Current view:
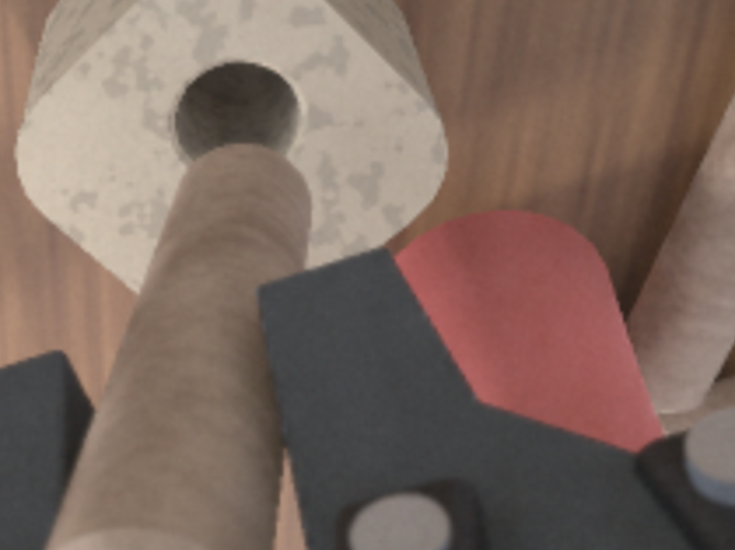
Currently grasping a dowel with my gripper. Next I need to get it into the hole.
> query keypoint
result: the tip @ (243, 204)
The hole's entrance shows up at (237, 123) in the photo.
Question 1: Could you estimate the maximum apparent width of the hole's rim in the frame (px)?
127

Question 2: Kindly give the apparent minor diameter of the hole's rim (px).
113

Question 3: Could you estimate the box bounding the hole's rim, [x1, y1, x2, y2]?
[175, 65, 301, 179]

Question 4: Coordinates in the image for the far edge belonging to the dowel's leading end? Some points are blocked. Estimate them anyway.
(246, 254)

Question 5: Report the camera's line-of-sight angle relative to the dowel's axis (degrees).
21.8

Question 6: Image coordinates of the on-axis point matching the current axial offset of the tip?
(242, 203)

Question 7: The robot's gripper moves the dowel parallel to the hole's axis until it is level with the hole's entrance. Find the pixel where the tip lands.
(238, 124)

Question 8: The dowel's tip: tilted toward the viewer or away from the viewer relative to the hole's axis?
Away

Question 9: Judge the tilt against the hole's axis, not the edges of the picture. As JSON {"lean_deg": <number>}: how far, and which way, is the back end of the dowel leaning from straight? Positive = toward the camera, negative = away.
{"lean_deg": 7.6}

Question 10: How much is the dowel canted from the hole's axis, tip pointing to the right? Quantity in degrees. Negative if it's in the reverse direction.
6.3

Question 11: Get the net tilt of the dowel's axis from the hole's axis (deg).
9.8
